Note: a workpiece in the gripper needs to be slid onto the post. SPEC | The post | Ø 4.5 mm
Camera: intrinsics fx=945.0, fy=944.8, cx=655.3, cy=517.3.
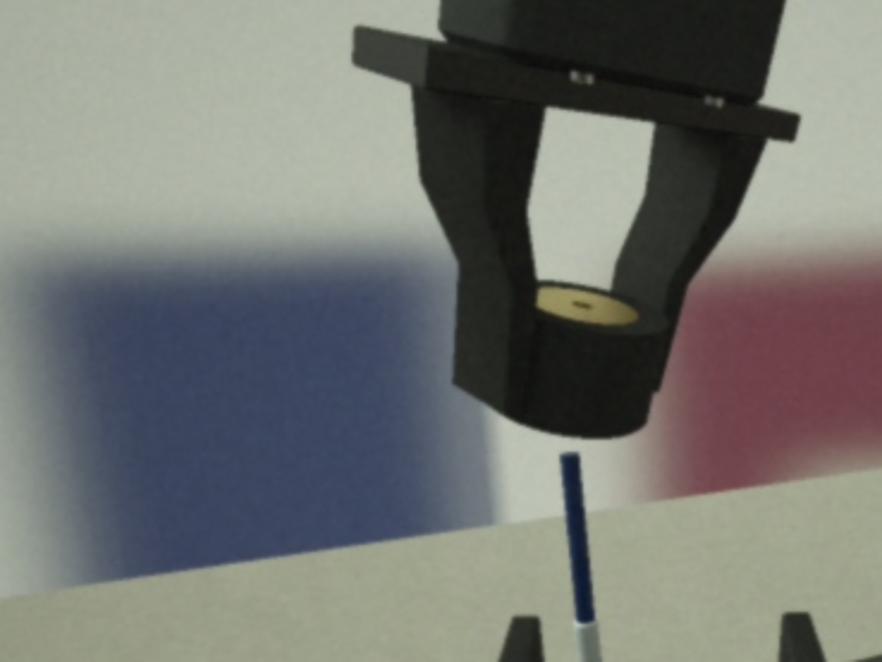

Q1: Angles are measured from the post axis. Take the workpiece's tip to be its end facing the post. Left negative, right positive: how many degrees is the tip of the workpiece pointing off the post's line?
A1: -14°

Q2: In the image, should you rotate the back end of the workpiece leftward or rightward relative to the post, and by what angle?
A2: Leftward, 14°

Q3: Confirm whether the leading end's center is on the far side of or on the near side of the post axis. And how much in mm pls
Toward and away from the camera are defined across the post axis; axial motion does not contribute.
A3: Unclear from this view: probably between 3.0 mm to the near side and 8.0 mm to the far side. A closer look or another angle would help.

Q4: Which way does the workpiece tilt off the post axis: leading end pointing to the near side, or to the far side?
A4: far side

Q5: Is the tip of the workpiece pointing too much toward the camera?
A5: No

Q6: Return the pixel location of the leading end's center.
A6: (565, 406)

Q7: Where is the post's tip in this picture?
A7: (569, 453)

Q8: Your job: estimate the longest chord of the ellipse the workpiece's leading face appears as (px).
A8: 168 px

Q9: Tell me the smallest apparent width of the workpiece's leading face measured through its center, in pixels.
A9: 59 px

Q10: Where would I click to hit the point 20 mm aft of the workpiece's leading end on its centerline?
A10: (581, 314)

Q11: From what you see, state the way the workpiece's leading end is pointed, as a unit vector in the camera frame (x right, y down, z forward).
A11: [-0.20, 0.88, 0.44]

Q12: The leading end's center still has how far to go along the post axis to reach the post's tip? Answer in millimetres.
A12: 10.2 mm

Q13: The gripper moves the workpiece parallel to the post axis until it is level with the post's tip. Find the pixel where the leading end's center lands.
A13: (569, 453)

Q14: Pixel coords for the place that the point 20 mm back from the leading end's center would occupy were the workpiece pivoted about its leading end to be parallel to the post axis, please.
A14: (555, 309)
